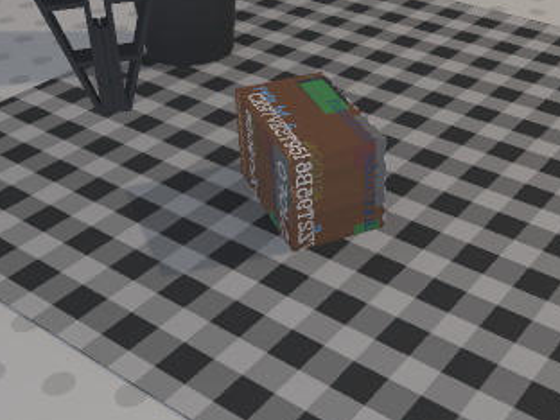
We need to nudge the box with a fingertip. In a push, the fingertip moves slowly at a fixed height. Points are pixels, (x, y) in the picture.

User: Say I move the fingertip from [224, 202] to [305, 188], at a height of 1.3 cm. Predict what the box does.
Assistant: It slides, and turns counterclockwise by about 30° (seen from above).
